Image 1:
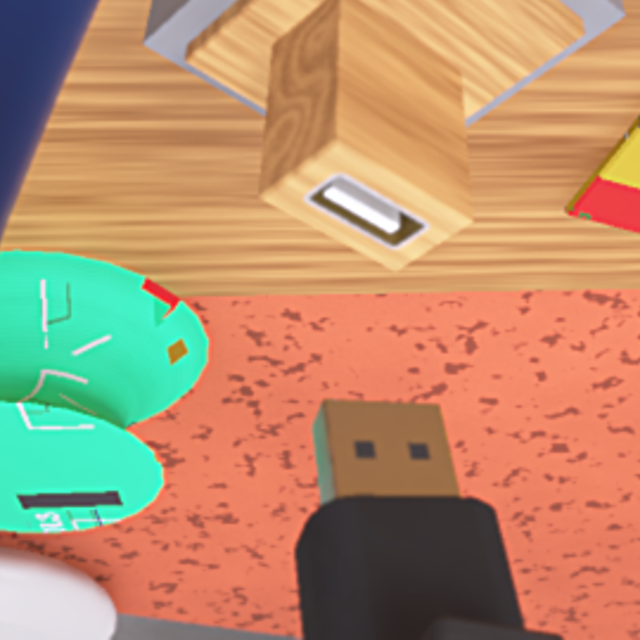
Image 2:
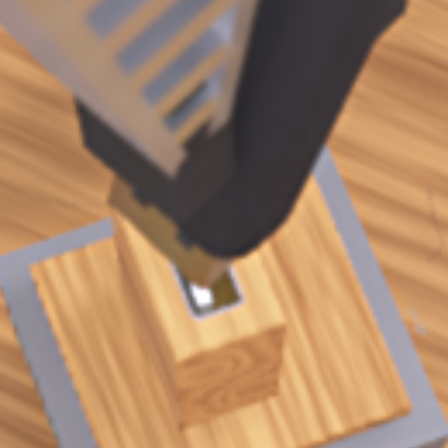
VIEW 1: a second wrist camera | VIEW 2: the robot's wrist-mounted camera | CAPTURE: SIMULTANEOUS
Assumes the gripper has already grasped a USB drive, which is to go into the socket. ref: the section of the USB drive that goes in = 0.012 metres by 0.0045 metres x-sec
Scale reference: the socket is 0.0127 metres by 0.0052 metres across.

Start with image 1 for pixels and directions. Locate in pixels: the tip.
[376, 413]
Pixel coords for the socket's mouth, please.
[367, 212]
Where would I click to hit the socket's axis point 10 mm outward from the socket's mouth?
[367, 291]
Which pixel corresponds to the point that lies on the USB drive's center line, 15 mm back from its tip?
[401, 558]
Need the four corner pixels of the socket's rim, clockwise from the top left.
[305, 198], [339, 174], [427, 225], [394, 247]
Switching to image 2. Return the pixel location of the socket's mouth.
[196, 255]
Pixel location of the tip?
[170, 232]
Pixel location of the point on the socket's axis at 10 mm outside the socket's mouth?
[195, 214]
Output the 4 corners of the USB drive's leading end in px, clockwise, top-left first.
[105, 201], [139, 172], [234, 263], [201, 294]
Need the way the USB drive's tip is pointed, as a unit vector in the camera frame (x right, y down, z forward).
[-0.21, 0.24, 0.95]
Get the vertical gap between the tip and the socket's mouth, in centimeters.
2.0 cm
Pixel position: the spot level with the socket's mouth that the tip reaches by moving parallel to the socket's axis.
[175, 313]
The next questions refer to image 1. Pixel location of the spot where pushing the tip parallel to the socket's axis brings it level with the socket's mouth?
[375, 250]
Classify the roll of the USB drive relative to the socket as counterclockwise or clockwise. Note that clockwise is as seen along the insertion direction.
counterclockwise
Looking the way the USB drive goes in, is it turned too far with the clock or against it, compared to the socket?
Against it
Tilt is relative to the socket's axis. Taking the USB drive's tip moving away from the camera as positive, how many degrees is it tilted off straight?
7°
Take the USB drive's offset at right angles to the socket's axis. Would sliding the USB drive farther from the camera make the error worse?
Yes
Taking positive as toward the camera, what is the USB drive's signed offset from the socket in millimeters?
-7 mm
